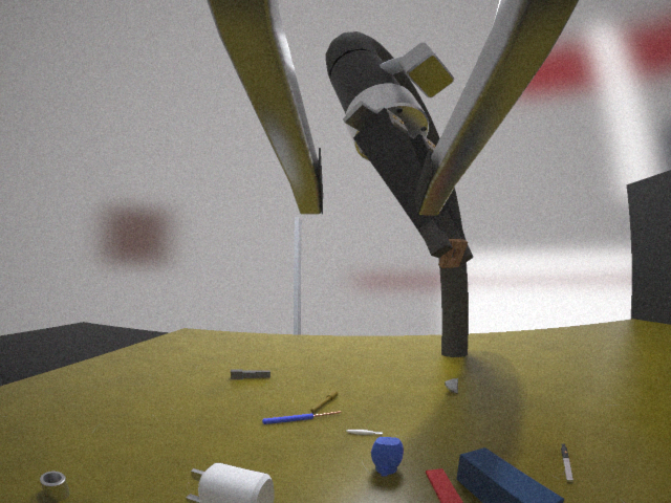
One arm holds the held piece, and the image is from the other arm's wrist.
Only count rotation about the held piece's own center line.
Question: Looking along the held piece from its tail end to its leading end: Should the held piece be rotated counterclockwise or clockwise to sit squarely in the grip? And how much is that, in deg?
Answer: Counterclockwise, 13°

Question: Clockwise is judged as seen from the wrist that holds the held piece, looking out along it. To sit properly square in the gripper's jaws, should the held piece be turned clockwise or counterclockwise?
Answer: Counterclockwise

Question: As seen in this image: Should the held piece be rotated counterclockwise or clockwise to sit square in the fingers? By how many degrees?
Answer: Clockwise, 13°
